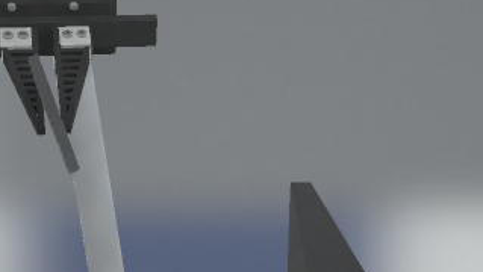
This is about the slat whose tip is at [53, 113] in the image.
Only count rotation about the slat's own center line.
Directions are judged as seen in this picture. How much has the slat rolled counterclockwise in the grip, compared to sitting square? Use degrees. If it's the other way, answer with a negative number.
15.6
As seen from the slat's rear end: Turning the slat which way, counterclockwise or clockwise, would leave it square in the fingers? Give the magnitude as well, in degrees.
Counterclockwise, 15.6 degrees
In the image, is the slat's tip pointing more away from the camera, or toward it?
Toward
